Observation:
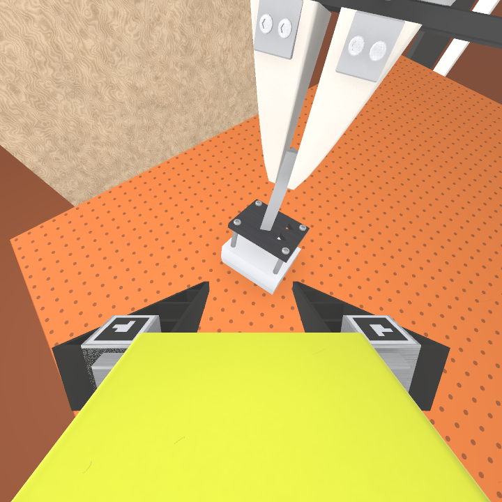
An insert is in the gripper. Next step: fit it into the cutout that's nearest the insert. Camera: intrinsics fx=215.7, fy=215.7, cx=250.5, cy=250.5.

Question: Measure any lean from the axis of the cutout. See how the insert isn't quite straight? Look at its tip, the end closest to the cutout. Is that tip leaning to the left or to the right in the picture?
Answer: Left
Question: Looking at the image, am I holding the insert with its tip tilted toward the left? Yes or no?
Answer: Yes
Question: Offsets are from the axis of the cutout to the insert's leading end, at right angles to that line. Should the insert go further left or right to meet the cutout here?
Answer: left
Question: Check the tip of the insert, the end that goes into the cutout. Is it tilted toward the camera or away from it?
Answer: Away from it
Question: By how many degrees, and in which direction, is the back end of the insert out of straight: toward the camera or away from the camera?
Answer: 3.6°, toward the camera
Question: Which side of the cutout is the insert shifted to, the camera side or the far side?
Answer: The camera side, 3.8 mm.
